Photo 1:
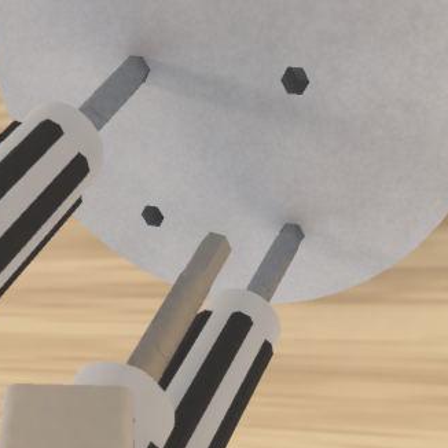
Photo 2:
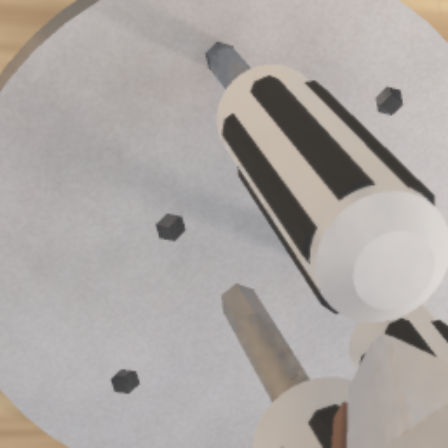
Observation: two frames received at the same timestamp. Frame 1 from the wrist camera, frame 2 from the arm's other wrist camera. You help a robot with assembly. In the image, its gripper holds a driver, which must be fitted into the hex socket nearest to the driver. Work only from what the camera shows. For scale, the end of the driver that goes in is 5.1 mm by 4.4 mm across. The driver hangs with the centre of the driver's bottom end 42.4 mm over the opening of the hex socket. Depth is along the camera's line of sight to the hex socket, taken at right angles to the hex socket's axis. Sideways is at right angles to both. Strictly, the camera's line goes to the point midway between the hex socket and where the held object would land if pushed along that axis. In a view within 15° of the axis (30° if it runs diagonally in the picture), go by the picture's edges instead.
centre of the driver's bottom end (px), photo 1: (217, 244)
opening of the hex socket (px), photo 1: (295, 80)
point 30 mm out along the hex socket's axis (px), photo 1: (239, 160)
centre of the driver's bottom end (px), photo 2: (237, 299)
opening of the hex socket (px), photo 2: (170, 227)
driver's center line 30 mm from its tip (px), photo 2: (300, 406)
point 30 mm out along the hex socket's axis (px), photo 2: (206, 307)
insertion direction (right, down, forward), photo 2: [-0.30, -0.40, 0.87]
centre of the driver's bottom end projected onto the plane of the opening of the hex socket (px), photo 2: (180, 186)
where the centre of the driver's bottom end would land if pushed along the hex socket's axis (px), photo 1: (296, 122)
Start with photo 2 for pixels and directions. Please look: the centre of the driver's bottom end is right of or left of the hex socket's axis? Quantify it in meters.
right, 0.0043 m
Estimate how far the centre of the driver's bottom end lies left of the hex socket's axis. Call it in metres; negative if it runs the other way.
-0.0043
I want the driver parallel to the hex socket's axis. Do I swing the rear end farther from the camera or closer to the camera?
farther
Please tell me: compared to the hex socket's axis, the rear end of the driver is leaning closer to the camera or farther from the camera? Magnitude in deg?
closer, 2°
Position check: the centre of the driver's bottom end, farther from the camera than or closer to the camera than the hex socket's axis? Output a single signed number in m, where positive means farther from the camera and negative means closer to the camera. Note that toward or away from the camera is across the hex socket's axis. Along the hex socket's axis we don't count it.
-0.0060
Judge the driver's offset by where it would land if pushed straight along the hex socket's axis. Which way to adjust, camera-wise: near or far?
Far.
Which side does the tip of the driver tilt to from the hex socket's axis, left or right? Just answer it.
left
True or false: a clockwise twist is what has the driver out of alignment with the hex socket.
True
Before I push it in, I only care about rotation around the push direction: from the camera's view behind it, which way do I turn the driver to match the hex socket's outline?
Counterclockwise
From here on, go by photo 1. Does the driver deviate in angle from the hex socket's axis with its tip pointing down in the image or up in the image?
up
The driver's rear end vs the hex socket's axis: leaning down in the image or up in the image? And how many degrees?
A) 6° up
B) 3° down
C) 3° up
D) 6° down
B
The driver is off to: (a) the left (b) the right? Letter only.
b
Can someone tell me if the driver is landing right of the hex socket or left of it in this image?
It's landing right of it.
